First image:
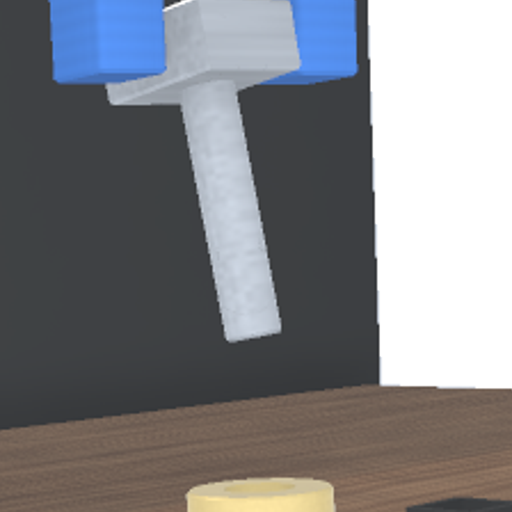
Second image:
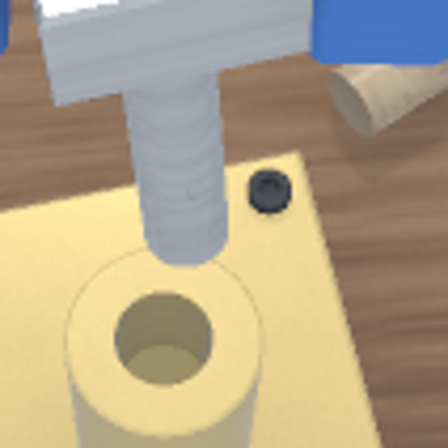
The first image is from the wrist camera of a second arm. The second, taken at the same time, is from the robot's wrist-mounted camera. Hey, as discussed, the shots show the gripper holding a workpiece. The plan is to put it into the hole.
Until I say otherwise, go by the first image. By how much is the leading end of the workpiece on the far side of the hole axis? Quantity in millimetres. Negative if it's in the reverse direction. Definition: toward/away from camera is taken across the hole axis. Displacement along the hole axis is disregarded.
+3.3
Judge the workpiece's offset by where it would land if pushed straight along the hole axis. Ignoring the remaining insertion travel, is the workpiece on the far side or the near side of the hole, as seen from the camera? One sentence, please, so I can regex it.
It is on the far side.
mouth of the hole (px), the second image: (163, 338)
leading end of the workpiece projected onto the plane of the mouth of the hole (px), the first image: (260, 484)
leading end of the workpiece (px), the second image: (186, 232)
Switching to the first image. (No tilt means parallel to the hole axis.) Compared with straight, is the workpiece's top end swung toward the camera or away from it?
The top end is swung away from the camera.
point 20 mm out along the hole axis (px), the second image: (163, 260)
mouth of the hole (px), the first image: (259, 487)
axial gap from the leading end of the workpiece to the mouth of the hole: 20.6 mm
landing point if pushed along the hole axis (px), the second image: (184, 315)
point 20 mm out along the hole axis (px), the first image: (253, 342)
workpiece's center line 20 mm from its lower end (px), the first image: (226, 194)
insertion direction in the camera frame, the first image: [0.05, 0.99, 0.14]
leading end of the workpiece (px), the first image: (254, 337)
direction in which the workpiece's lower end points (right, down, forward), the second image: [0.09, 0.52, 0.85]
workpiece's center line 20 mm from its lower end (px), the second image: (171, 101)
